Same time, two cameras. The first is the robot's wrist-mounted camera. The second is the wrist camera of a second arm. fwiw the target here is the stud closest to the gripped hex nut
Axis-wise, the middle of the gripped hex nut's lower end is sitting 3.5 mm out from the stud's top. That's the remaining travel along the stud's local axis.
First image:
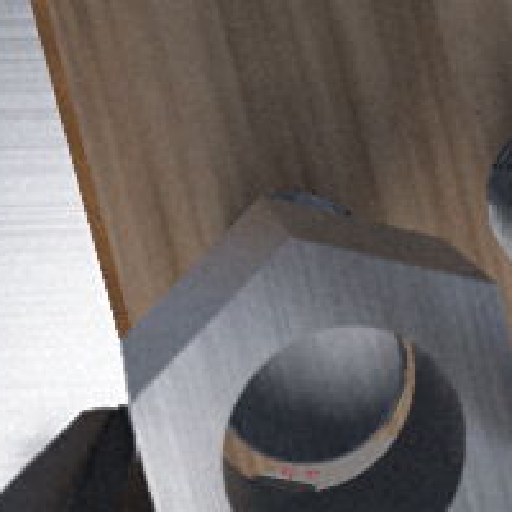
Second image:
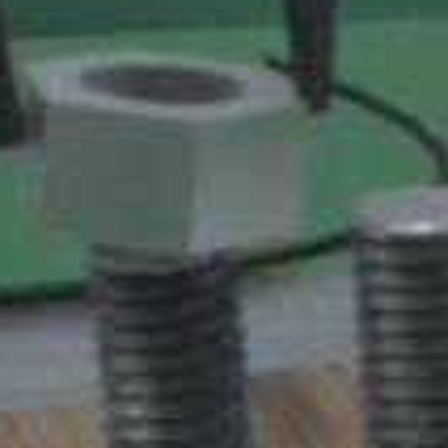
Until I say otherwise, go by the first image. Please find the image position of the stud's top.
(307, 368)
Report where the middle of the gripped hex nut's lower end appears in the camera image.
(309, 381)
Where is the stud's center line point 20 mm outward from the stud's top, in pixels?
(318, 451)
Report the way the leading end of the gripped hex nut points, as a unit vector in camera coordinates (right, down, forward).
[-0.20, 0.01, 0.98]
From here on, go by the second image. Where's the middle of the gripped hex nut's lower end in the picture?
(158, 213)
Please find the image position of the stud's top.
(160, 238)
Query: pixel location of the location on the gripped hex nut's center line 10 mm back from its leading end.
(161, 137)
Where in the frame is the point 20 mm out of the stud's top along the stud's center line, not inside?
(146, 87)
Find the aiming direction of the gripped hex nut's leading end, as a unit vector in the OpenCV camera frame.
[-0.12, 0.93, 0.34]
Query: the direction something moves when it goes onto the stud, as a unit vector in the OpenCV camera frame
[0.02, 0.93, 0.36]
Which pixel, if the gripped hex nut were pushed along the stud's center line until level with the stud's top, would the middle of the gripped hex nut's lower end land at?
(160, 239)
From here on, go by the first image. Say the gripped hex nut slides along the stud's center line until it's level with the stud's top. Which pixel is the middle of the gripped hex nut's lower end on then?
(307, 369)
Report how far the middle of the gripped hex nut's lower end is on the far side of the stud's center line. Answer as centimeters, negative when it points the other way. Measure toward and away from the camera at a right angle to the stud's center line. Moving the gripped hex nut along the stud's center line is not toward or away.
0.00
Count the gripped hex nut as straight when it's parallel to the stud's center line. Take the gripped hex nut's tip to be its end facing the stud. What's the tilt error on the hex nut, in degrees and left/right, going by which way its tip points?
8° left
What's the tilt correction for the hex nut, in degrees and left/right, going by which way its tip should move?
8° right
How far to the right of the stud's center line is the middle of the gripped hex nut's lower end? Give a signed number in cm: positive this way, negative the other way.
0.00
